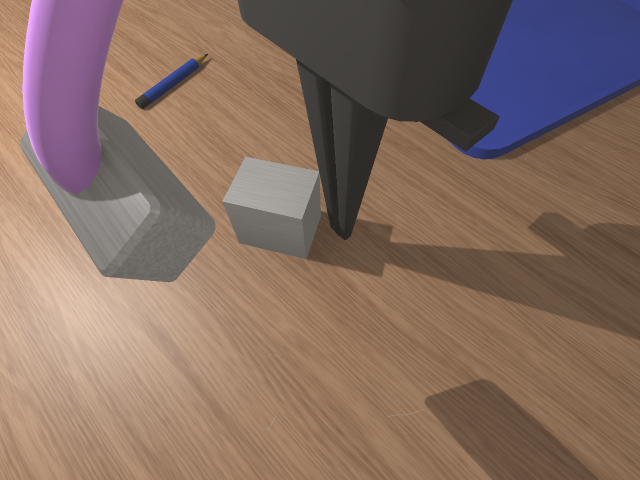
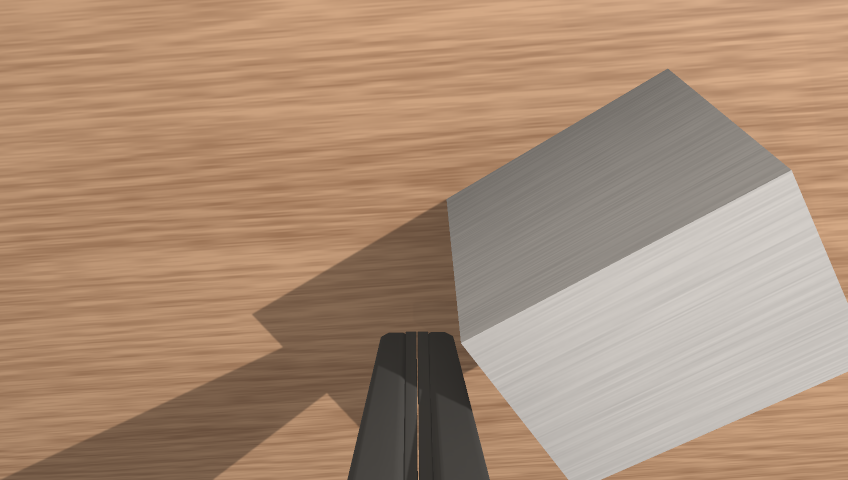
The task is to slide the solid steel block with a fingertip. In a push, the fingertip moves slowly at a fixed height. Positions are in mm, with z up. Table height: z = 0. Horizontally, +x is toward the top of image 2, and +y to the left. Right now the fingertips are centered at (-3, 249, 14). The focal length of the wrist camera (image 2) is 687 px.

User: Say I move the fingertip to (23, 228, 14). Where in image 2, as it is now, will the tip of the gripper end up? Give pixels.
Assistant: (528, 228)

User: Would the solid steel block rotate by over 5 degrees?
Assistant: Yes

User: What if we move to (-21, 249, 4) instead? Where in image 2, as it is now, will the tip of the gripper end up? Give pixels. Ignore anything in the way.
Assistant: (417, 379)
